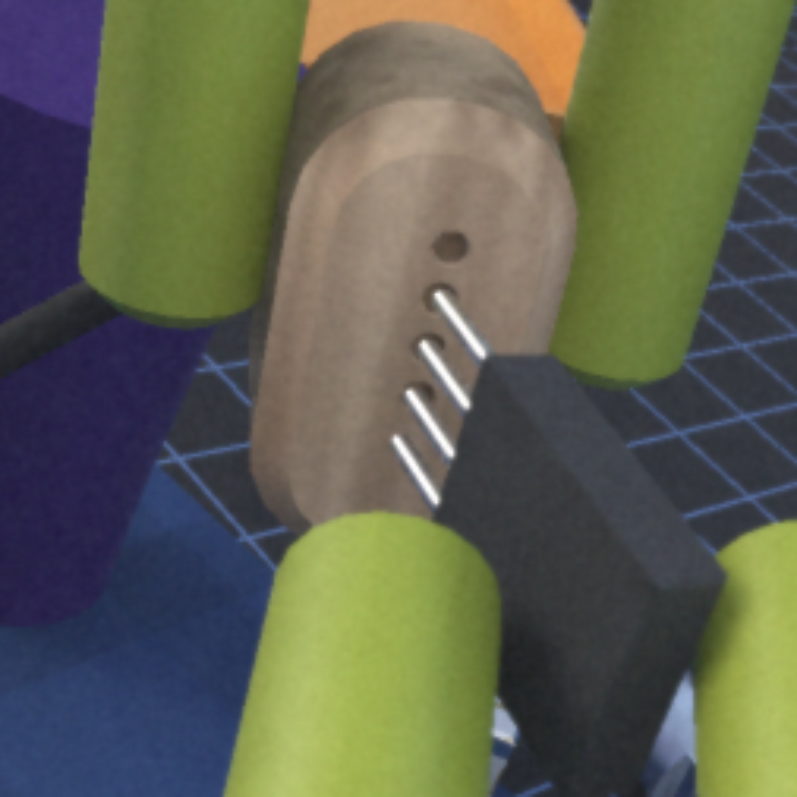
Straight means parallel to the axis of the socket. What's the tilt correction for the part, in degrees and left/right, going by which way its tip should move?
17° right

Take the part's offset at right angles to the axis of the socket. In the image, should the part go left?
No

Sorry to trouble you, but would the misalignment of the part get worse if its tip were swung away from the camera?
No

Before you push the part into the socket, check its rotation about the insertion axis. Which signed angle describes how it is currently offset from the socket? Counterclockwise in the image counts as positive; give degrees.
-2°

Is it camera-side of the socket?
No.

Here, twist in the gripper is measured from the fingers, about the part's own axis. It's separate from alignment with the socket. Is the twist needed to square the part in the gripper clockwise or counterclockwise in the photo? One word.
counterclockwise
